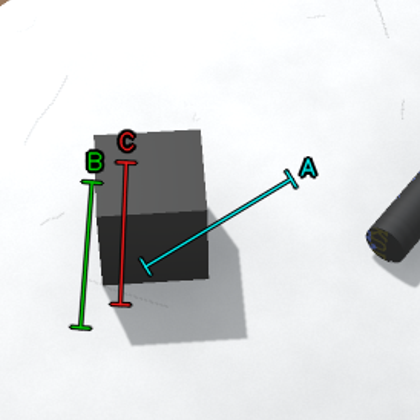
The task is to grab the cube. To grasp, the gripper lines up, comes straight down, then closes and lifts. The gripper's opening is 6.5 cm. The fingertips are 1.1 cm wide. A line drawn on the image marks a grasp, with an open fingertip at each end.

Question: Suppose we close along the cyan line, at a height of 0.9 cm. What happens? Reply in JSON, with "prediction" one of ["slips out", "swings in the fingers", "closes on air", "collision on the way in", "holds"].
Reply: {"prediction": "collision on the way in"}
